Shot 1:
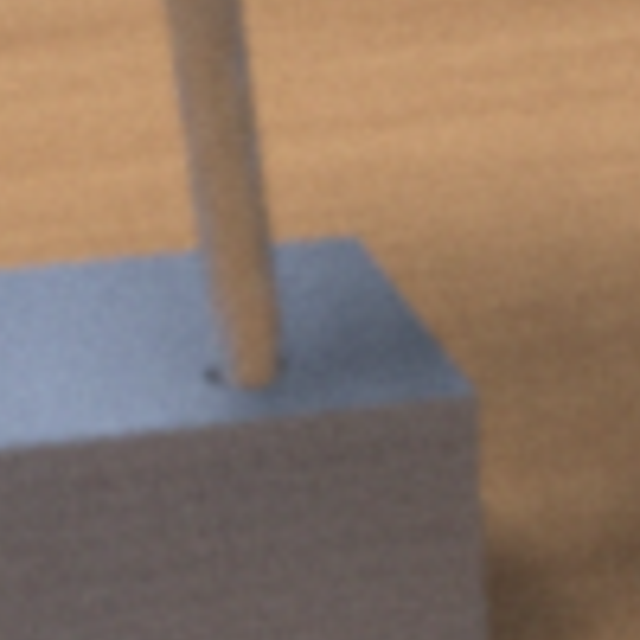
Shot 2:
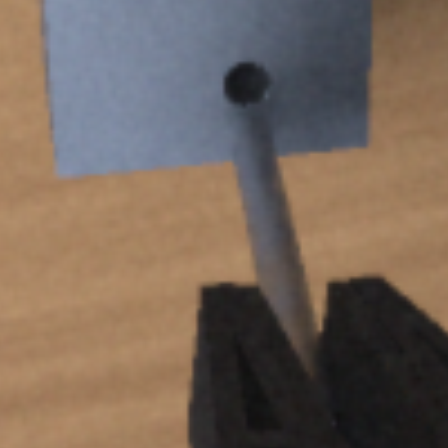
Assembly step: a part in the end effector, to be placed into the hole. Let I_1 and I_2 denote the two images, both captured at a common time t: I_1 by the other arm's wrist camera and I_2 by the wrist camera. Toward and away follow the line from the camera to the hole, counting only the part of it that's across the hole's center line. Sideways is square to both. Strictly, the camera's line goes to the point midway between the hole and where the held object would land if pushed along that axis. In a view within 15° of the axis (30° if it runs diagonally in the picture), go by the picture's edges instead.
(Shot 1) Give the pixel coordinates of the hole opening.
(242, 372)
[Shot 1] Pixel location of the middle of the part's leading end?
(253, 379)
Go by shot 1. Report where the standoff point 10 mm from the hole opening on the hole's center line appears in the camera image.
(232, 243)
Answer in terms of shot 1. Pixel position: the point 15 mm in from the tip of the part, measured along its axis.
(228, 190)
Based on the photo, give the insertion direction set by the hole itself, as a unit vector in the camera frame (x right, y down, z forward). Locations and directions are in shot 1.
[0.01, 0.89, 0.46]
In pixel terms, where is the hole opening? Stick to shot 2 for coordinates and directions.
(247, 84)
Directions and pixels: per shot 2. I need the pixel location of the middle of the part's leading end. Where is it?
(248, 130)
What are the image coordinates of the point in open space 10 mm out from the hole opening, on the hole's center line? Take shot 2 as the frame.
(264, 117)
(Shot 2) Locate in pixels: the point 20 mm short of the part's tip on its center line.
(270, 229)
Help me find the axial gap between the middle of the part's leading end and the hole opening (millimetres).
1
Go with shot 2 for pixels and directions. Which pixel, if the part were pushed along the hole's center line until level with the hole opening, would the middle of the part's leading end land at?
(246, 126)
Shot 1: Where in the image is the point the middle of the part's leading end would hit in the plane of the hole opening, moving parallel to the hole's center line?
(254, 396)
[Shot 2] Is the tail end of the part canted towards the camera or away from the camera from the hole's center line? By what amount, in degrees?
5.8 deg away
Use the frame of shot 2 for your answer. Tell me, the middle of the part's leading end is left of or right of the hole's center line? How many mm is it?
2 mm left
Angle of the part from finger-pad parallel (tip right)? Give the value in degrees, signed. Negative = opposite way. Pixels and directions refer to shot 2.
5.6
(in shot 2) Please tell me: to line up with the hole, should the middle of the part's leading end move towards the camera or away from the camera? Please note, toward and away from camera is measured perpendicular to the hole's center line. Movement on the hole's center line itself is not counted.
Towards
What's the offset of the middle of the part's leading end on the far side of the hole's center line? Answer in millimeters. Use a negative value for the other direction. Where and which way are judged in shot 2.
5
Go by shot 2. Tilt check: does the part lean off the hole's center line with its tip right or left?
Right
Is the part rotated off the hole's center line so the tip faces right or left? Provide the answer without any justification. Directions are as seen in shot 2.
Right
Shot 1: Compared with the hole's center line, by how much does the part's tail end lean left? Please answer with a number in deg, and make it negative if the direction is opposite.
3.0
